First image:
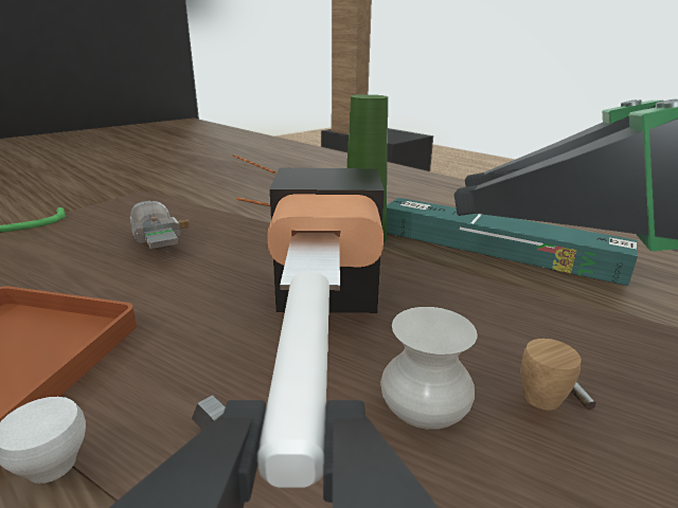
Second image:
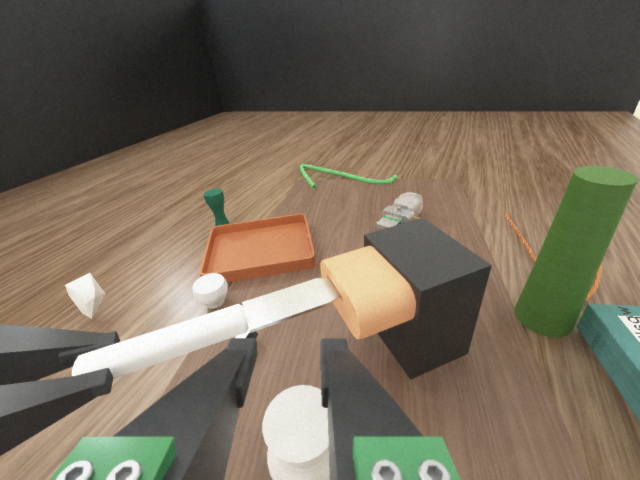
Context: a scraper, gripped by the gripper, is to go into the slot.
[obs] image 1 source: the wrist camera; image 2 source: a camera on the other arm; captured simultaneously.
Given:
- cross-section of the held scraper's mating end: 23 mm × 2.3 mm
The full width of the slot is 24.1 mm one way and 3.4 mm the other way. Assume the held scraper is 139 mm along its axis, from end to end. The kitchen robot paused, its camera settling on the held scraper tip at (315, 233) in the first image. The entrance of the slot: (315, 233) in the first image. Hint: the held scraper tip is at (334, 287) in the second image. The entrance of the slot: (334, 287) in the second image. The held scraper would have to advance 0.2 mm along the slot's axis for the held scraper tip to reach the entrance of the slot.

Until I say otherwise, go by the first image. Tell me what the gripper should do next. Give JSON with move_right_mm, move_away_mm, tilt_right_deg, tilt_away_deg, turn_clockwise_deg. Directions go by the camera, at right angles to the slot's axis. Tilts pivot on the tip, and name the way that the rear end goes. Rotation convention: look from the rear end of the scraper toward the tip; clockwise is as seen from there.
{"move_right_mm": 0.0, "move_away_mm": 0.0, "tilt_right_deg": 0, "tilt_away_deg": 0, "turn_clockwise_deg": 0}
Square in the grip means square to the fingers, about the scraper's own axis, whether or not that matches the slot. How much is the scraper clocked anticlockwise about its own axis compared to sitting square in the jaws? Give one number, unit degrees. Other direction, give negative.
0
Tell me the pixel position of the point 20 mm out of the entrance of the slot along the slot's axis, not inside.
(314, 250)
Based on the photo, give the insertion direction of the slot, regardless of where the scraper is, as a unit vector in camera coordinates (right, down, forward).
[-0.01, -0.42, 0.91]
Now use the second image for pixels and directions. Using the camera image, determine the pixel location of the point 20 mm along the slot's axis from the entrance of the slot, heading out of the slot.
(303, 297)
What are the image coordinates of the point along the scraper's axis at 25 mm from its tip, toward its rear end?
(295, 300)
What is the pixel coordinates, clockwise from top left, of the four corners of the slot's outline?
(326, 273), (342, 297), (342, 301), (327, 277)
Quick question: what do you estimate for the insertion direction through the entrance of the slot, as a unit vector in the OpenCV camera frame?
[0.93, -0.27, 0.26]
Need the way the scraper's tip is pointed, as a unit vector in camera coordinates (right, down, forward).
[0.93, -0.27, 0.26]
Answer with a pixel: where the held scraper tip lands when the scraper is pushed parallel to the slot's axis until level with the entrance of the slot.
(334, 287)
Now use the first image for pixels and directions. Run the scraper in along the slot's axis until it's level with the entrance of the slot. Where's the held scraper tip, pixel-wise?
(315, 233)
